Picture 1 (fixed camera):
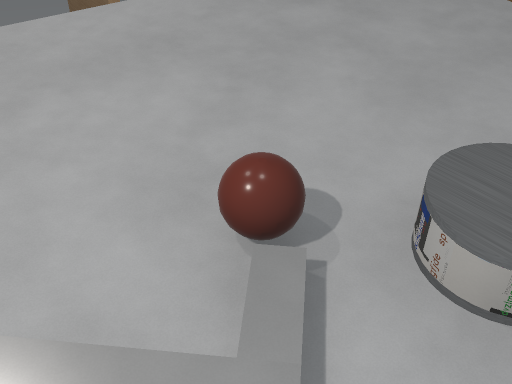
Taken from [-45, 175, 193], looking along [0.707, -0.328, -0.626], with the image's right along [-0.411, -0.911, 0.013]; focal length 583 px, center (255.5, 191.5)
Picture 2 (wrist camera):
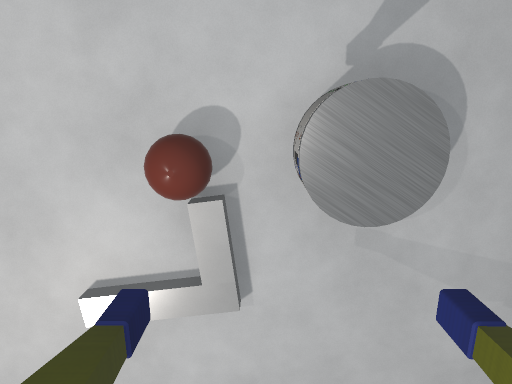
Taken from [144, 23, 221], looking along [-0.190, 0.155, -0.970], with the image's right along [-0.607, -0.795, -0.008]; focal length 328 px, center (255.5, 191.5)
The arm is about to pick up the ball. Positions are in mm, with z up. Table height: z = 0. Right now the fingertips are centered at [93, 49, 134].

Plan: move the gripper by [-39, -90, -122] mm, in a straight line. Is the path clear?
No

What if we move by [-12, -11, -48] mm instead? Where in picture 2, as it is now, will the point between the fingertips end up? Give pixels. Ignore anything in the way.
[318, 246]

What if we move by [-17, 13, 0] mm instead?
[290, 366]

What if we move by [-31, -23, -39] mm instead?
[371, 274]

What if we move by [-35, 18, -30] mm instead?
[298, 345]
